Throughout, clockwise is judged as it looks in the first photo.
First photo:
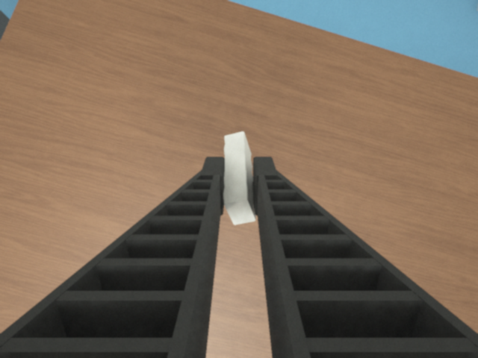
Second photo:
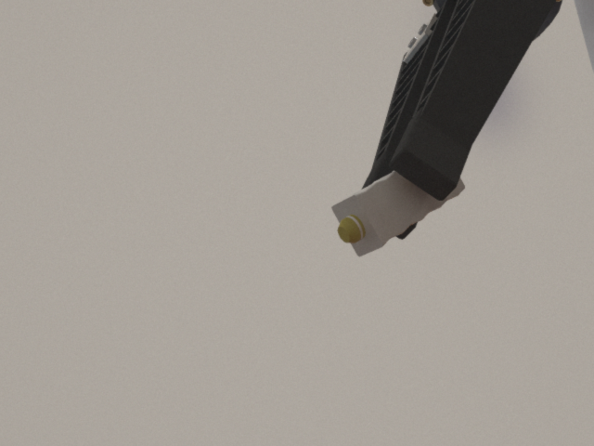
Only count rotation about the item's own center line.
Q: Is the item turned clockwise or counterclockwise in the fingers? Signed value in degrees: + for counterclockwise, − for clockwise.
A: 15.7
